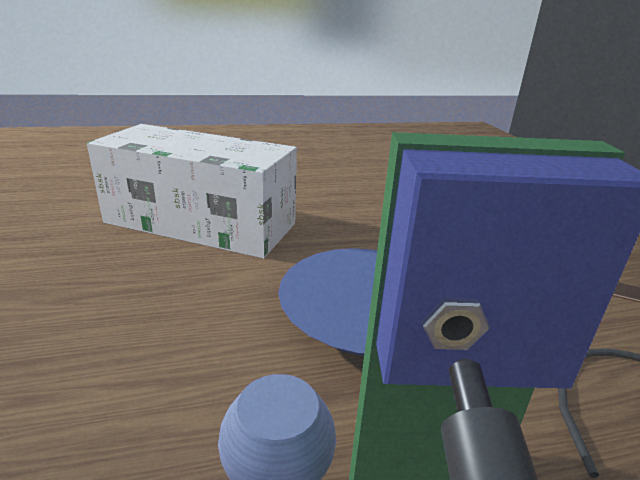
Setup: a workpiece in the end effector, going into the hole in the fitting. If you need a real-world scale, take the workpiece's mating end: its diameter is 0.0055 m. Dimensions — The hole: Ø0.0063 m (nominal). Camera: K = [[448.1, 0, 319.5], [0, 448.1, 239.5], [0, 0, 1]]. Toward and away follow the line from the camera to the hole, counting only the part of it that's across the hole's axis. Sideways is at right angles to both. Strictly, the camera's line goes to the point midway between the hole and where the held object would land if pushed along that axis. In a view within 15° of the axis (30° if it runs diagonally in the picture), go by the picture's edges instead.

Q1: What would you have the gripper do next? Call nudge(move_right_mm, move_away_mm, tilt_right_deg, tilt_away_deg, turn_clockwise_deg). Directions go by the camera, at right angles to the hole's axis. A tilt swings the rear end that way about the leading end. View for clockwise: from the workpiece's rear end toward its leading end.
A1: nudge(1.5, 1.4, 7, -10, 0)
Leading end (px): (463,365)
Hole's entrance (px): (457,328)
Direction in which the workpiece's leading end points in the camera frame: [0.02, -0.65, 0.76]
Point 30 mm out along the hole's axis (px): (518,472)

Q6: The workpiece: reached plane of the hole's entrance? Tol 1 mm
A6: No
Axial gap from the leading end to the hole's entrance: 10.6 mm
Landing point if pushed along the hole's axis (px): (447,325)
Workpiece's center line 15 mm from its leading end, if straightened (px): (494,440)
